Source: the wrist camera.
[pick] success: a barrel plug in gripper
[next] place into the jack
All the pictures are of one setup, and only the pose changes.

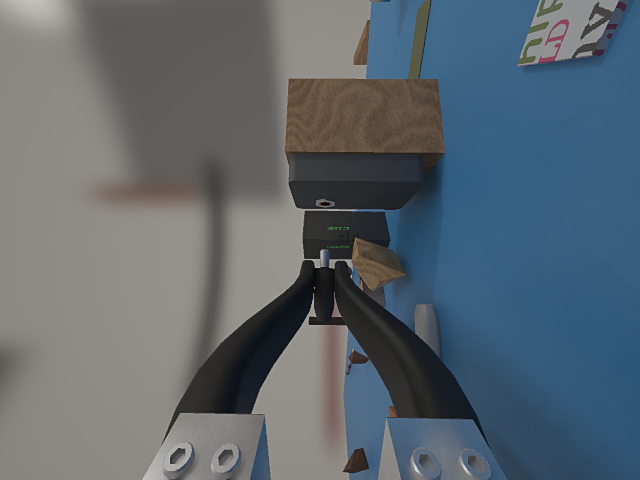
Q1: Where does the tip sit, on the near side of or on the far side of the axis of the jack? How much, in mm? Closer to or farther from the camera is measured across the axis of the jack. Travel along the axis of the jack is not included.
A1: 0.0 mm
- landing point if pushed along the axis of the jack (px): (325, 203)

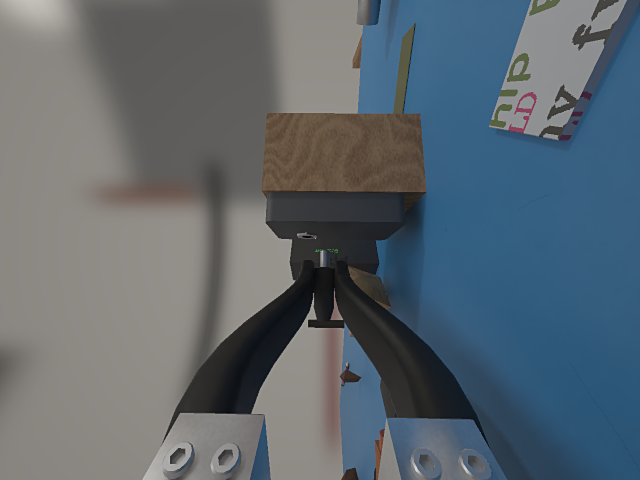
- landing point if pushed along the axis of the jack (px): (325, 236)

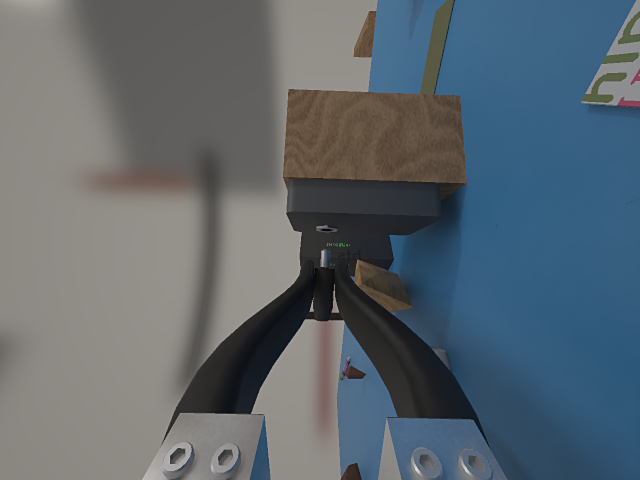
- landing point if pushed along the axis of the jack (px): (326, 233)

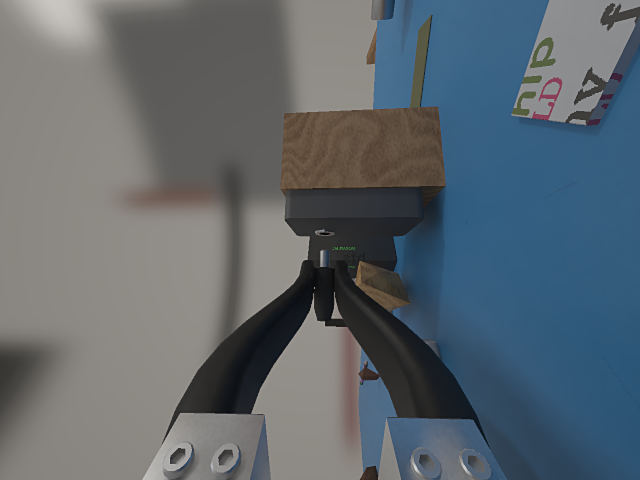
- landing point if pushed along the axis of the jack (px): (324, 232)

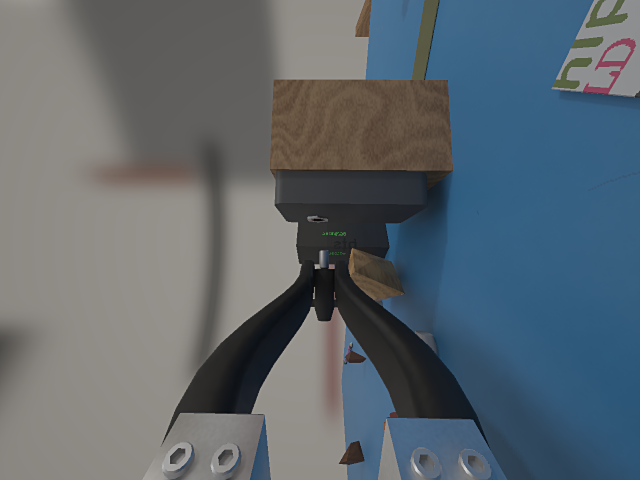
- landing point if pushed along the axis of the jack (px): (324, 223)

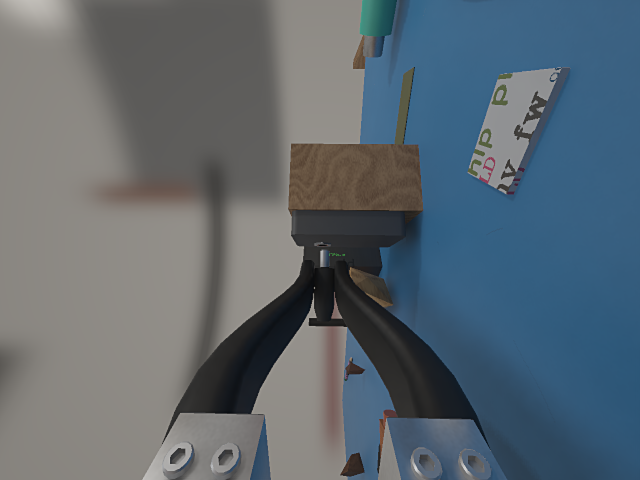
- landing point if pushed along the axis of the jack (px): (324, 237)

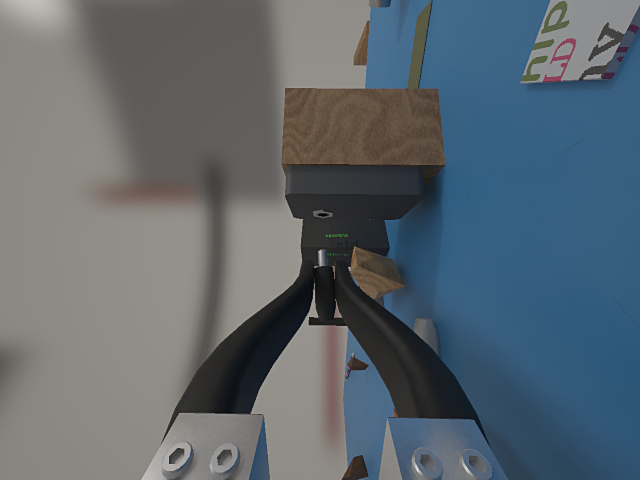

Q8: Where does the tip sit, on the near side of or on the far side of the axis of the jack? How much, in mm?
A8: 3.1 mm to the far side
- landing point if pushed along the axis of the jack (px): (323, 216)

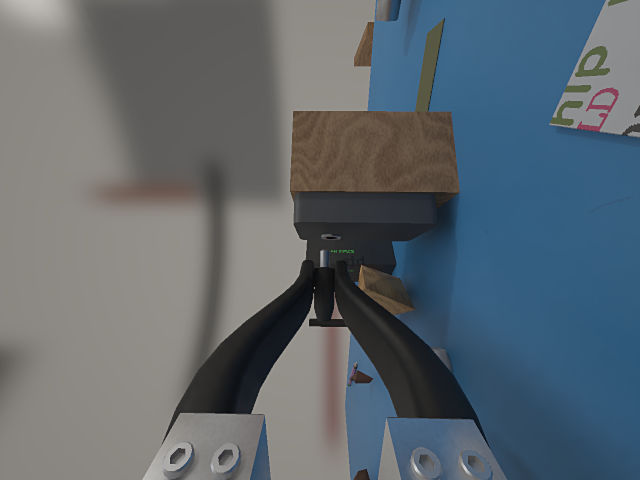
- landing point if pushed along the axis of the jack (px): (324, 238)
